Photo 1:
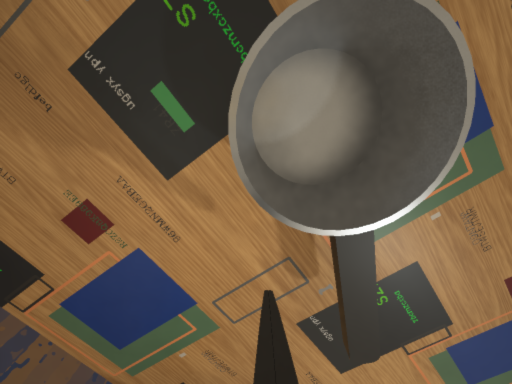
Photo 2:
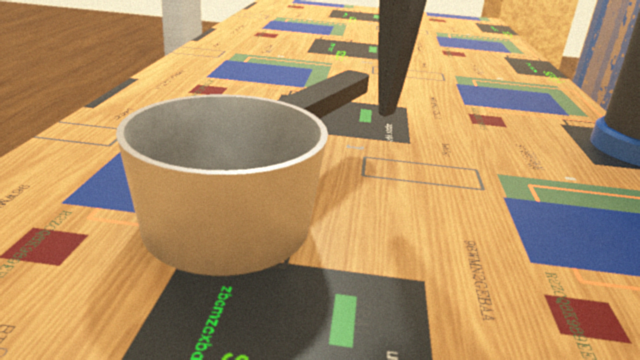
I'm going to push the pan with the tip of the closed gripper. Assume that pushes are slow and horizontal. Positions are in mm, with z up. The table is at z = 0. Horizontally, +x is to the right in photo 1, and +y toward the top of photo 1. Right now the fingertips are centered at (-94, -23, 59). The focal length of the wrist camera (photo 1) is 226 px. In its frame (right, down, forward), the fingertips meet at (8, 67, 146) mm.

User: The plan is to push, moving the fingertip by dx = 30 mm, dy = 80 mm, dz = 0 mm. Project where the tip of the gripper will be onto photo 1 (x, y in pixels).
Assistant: (327, 176)

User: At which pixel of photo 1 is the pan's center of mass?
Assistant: (327, 138)

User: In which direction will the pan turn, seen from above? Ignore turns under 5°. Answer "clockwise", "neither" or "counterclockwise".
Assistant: neither
